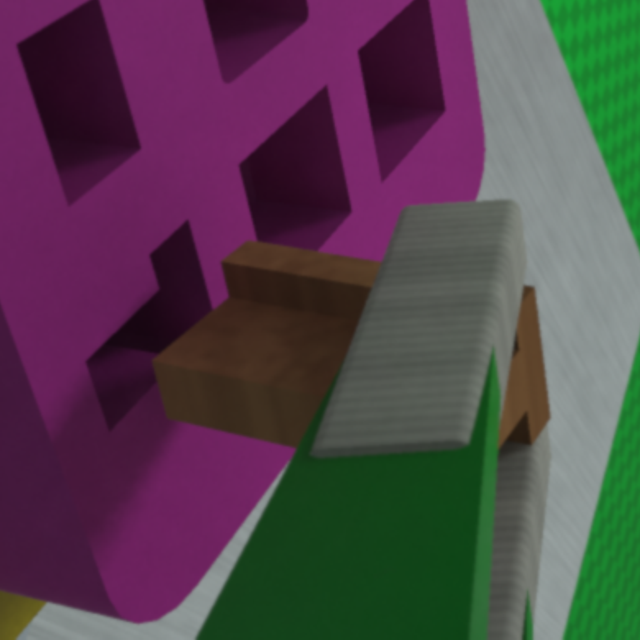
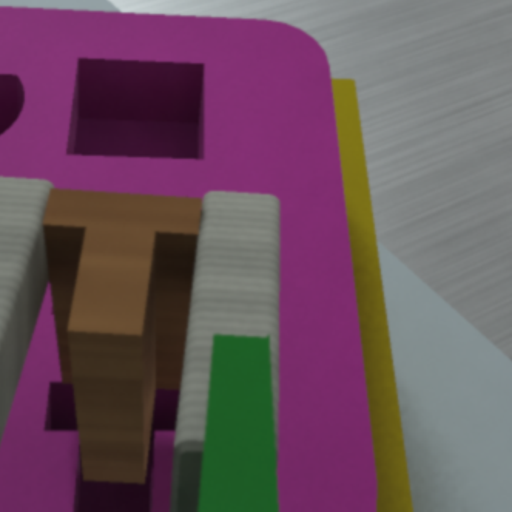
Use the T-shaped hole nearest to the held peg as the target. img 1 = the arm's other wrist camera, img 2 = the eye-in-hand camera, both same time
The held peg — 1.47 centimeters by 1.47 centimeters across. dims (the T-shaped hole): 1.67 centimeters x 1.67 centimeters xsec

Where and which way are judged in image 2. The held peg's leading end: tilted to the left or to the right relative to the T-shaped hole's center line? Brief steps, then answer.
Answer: Leading end at (123, 414)
30 mm back along its center line: (116, 271)
If it were straight, that would be at (131, 250)
The difference has a component of 14.1 px to the left
At about 10.72 px/mm, that's 14.1 / 10.72 = 1.3 mm
Its back end leans asin(1.3 / 30) = 2° that way, so its leading end points to the right
Final answer: Right
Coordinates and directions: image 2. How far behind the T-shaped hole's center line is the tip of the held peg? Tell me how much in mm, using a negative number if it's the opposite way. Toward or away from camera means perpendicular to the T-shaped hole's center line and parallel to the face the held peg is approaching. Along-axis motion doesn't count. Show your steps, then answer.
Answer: Image 2: leading end at (123, 414), T-shaped hole at (116, 449)
Image 1: leading end at (213, 343), T-shaped hole at (155, 338)
Let g be the gap along the axis, d the offset away from image 2's camera, and s the offset to the right in image 2
s ≈ 0.5 mm
In image 2 it looks 3.6 mm out along the axis: 0.46 g + 0.89 d = 3.6
In image 1 it looks 5.3 mm out along the axis: 0.81 g + 0.41 d + 0.42 s = 5.3
Solving: g = 5.7 mm, d = 1.1 mm
Final answer: 1.1
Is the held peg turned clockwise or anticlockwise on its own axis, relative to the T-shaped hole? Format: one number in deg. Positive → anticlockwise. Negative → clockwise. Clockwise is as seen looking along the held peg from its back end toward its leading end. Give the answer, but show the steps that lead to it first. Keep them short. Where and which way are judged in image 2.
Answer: Across its leading end, its midline runs from (56, 411) to (189, 418)
Matched to the T-shaped hole, that would run from (56, 415) to (189, 413)
So it's rolled about 4° clockwise
Final answer: -4
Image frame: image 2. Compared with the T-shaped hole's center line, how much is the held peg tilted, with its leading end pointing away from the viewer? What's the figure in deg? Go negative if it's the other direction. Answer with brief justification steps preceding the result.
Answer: If it were straight, the held peg would be seen about 29° from end-on
It's seen about 25° from end-on
Its back end leans 29 - 25 = 4° toward the viewer, so its leading end points away from the viewer
Final answer: 4
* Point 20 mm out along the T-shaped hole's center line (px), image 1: (338, 369)
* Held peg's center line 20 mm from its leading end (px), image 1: (389, 379)
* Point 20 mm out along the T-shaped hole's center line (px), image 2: (121, 352)
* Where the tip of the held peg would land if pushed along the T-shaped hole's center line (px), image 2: (121, 440)
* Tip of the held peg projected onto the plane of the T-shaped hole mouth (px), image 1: (163, 335)
